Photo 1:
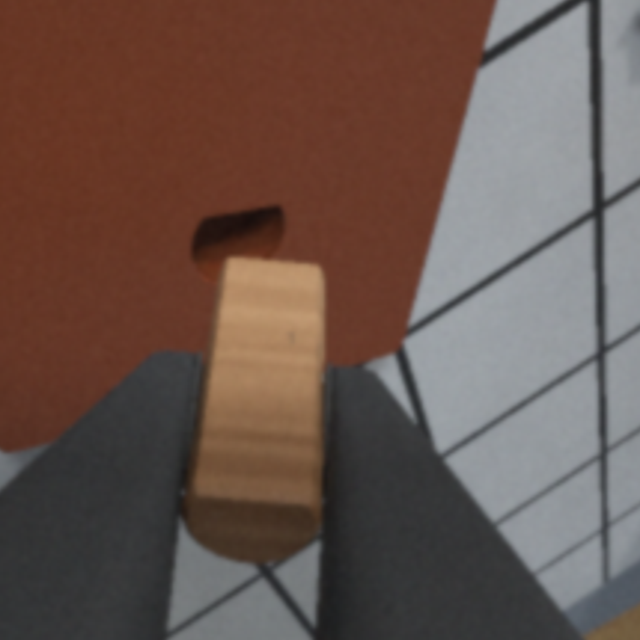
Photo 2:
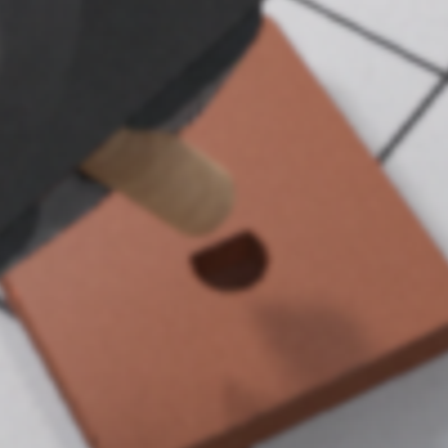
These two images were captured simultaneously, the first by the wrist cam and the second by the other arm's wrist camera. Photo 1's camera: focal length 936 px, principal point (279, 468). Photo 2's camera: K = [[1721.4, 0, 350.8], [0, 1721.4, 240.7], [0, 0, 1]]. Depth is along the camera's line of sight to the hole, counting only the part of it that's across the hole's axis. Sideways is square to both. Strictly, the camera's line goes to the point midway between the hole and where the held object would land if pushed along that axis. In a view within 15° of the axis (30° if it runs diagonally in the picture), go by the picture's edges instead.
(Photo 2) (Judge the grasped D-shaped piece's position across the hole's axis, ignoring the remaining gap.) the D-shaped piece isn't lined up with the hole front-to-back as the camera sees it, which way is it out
back, away from the camera
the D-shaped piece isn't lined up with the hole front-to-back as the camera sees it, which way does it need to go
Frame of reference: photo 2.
forward, toward the camera
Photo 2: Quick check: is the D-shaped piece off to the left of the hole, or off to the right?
It's off to the left.
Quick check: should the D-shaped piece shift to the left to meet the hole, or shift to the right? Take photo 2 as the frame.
It should shift to the right.
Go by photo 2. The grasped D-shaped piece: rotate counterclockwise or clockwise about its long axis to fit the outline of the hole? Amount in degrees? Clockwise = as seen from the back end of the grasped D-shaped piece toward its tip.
2 deg clockwise
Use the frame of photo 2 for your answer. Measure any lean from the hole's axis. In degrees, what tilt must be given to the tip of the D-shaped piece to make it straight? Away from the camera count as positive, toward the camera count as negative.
-14°
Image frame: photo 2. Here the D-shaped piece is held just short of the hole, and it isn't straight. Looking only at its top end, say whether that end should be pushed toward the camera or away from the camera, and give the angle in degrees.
Away from the camera, 14°
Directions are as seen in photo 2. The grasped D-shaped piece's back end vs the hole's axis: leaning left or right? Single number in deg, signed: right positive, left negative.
-27
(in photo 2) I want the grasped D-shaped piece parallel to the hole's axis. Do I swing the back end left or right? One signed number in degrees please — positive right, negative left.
27
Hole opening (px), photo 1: (239, 239)
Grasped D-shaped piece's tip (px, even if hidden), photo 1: (271, 284)
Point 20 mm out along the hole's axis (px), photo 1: (305, 320)
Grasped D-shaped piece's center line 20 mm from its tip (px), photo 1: (263, 381)
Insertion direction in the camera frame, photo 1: [-0.46, -0.68, 0.57]
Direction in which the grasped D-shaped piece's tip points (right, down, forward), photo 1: [0.04, -0.70, 0.71]
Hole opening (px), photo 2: (230, 258)
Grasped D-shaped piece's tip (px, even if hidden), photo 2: (202, 201)
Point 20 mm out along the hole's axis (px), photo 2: (230, 196)
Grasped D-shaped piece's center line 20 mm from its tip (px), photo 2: (147, 163)
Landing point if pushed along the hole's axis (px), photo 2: (204, 251)
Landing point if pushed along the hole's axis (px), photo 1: (219, 220)
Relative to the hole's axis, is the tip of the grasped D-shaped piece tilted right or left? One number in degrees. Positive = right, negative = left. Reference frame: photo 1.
23
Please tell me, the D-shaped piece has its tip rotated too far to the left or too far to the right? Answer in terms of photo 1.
Too far to the right.
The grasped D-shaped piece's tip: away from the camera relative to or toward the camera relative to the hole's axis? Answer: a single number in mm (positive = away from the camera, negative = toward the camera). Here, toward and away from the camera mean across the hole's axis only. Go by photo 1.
-5
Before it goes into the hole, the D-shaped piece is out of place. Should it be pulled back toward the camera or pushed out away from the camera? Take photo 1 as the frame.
Pushed out
